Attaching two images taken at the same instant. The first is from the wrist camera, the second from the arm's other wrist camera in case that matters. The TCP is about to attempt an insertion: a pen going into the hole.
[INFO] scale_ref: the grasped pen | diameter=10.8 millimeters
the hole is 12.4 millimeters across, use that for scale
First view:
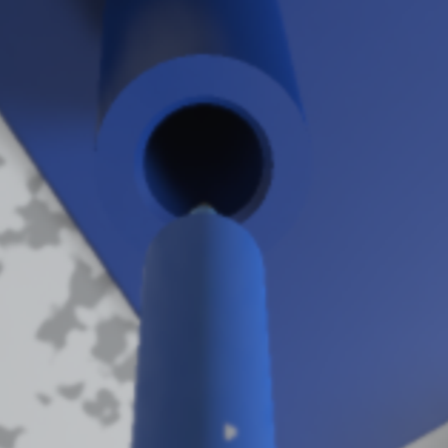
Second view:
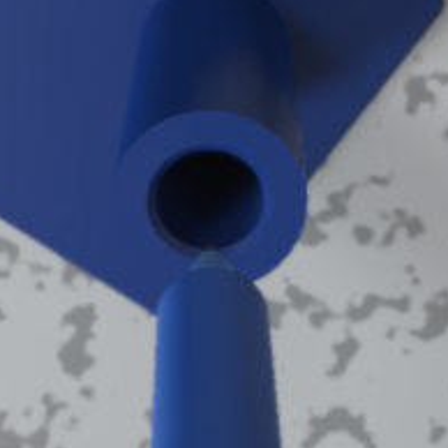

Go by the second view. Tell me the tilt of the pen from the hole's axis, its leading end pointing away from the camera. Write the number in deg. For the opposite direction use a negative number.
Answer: +1

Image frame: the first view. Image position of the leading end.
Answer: (203, 208)

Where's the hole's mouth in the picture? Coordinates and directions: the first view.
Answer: (203, 166)

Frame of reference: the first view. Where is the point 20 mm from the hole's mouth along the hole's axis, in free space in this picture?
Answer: (208, 233)

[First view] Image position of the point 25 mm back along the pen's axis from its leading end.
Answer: (203, 306)

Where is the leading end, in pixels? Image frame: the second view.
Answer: (211, 249)

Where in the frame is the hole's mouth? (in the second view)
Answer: (209, 203)

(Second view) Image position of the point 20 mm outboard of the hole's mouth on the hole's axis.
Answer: (207, 278)

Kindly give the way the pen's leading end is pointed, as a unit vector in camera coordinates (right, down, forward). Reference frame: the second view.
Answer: [-0.07, -0.37, 0.93]

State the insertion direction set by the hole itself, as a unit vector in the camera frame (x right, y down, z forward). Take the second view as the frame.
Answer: [-0.05, -0.38, 0.92]

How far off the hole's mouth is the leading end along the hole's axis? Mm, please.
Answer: 12.9 mm

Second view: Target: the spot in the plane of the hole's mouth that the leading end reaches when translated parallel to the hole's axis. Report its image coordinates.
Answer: (212, 202)

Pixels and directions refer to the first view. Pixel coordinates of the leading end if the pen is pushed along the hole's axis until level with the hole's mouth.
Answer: (200, 166)
